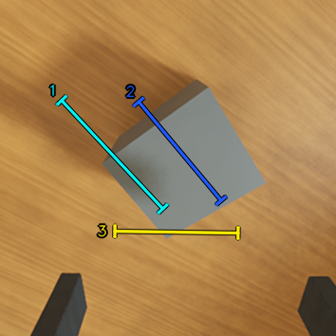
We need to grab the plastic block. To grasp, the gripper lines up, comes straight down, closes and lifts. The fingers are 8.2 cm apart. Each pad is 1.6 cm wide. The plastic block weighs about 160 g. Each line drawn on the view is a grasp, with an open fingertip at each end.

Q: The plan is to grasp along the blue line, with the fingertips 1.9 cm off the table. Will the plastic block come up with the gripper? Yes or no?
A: Yes
